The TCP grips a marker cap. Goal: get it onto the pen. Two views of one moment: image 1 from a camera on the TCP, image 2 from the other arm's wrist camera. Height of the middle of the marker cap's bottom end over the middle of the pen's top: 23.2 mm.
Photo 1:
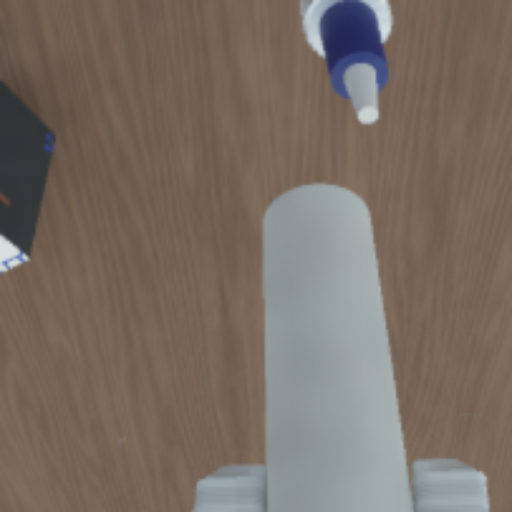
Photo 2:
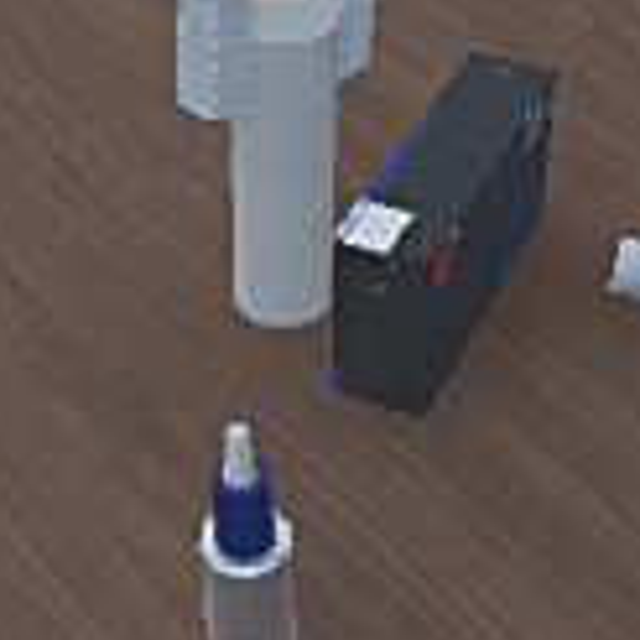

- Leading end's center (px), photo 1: x=316, y=222
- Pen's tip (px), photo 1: x=368, y=115
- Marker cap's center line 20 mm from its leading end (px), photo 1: x=325, y=336
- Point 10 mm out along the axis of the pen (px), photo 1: x=377, y=154
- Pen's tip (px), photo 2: x=237, y=430
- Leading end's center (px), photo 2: x=282, y=297
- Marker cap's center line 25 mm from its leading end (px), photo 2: x=283, y=167
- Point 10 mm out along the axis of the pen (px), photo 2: x=234, y=387
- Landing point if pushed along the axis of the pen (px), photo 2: x=286, y=401
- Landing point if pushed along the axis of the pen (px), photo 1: x=303, y=121
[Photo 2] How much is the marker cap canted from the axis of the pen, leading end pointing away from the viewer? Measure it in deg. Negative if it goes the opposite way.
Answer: -1
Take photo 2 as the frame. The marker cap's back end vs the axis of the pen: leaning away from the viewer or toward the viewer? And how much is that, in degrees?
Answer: Away, 1°
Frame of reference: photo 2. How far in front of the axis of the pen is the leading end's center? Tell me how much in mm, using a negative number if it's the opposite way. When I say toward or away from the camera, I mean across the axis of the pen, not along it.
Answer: -6.4
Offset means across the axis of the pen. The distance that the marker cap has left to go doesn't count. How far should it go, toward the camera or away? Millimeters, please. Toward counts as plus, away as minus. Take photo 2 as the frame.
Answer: +6.4 mm
